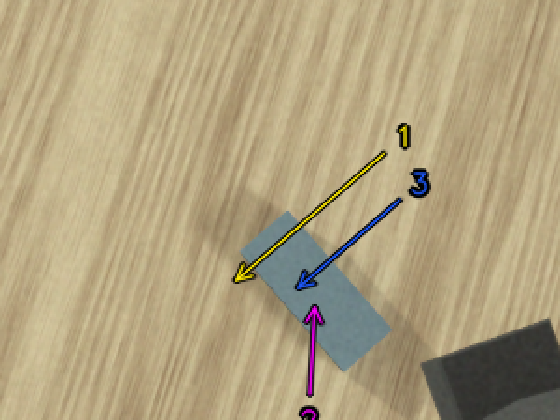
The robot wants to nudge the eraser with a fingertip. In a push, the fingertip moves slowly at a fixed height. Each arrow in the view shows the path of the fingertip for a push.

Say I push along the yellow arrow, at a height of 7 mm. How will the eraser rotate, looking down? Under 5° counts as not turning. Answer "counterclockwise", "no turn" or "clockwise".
counterclockwise
